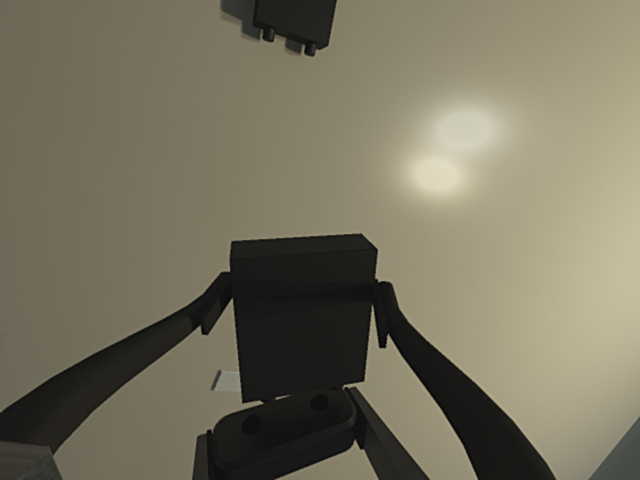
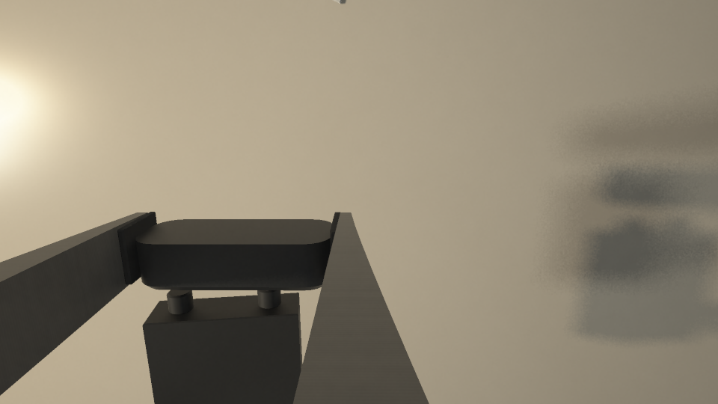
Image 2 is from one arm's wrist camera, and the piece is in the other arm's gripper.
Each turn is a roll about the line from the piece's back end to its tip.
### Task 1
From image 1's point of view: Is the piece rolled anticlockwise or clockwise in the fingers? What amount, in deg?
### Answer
18° anticlockwise
